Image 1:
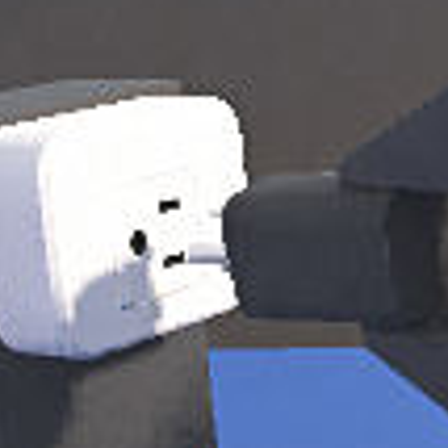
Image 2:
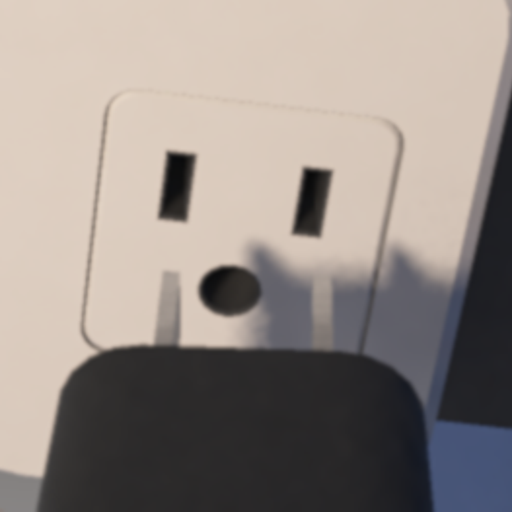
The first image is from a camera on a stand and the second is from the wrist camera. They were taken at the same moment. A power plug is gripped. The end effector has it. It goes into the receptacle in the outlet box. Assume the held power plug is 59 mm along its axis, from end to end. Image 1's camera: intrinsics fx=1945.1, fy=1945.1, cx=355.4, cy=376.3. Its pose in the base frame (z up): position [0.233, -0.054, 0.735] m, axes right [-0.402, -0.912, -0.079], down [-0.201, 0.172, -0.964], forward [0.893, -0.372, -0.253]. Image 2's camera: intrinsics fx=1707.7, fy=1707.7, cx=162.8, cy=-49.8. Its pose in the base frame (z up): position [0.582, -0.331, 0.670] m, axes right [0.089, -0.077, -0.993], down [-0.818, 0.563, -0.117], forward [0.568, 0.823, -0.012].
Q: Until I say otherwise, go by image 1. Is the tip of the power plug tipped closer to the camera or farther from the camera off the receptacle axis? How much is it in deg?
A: 1 deg farther
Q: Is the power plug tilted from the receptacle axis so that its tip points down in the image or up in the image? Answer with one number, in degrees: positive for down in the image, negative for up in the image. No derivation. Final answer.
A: 2
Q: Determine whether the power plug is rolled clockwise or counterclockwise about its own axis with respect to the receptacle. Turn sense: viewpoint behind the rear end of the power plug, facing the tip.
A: Counterclockwise
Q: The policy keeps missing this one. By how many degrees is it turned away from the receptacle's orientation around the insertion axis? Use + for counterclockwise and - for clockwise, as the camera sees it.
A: 7°
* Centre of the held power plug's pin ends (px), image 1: (207, 244)
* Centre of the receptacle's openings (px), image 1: (156, 237)
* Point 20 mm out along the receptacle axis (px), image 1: (224, 241)
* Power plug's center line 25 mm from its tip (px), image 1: (295, 246)
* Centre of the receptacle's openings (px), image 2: (237, 240)
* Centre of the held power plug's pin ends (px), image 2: (246, 350)
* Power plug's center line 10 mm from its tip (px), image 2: (242, 427)
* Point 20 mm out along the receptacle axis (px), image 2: (237, 376)
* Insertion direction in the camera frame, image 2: [0.04, -0.42, 0.91]
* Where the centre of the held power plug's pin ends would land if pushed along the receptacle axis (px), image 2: (245, 246)
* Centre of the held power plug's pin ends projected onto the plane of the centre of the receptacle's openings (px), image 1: (155, 241)
